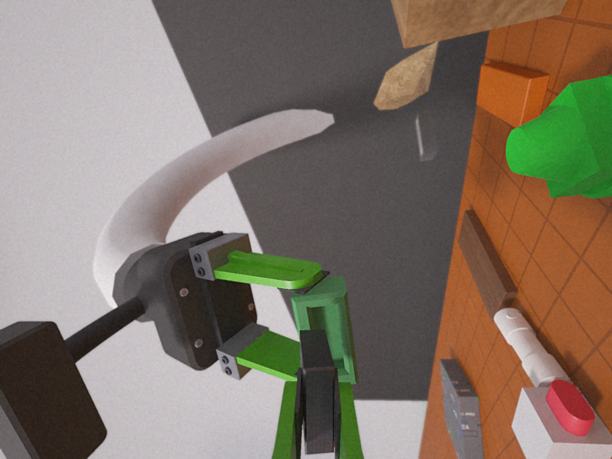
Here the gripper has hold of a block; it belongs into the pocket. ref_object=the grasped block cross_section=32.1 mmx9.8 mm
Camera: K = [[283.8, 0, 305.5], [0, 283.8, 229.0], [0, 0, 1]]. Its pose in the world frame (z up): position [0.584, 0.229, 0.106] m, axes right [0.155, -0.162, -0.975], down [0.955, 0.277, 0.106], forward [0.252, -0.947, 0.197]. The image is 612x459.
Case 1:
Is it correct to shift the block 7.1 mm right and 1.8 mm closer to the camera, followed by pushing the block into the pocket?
Not yet. Swing the block's tail end 6° left and 4° farther from the camera, pivoting on its leading end. Twist it 8° counterclockwise, as seen from its tail end. Then make that move, and guide it straight in.
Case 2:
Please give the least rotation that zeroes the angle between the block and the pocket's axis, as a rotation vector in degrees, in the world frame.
[7, 0, -3]
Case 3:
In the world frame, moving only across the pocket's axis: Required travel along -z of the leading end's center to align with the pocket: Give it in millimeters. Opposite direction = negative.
7.2
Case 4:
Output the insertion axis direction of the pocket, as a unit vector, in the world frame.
[0.00, -0.99, 0.13]
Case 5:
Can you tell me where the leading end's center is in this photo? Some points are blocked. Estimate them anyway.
(312, 365)
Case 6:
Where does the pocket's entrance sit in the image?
(328, 341)
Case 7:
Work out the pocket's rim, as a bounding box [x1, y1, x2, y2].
[311, 306, 345, 374]
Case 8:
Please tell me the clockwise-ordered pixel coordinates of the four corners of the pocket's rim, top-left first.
(311, 309), (336, 306), (345, 371), (322, 374)
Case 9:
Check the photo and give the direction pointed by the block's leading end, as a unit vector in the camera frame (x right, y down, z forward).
[-0.07, -0.19, 0.98]
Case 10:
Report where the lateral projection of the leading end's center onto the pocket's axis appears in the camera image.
(330, 361)
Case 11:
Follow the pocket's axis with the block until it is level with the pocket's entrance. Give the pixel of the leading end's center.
(312, 345)
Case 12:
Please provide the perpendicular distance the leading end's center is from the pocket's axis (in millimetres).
7.3
